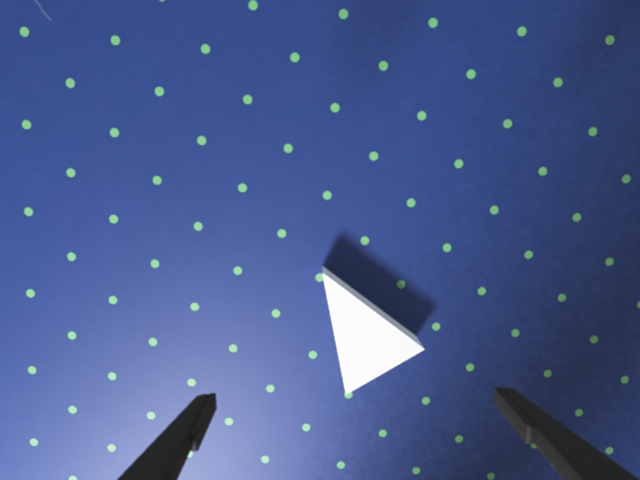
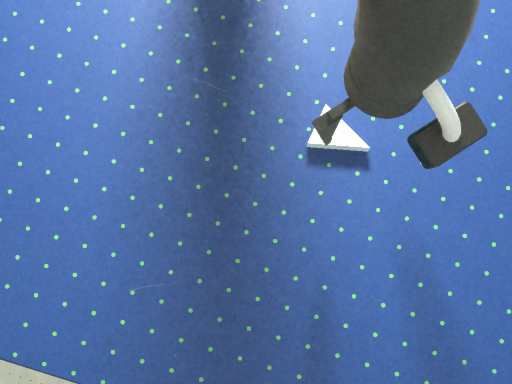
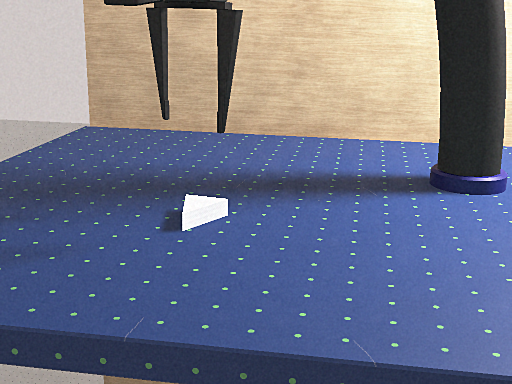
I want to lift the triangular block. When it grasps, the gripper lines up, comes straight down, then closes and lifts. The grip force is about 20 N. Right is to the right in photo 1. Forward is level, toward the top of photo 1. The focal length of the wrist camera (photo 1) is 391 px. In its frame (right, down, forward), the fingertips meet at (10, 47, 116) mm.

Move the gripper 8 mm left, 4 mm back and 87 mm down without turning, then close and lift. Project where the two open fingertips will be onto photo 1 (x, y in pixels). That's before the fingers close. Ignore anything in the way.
(245, 314) and (403, 311)

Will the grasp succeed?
Yes
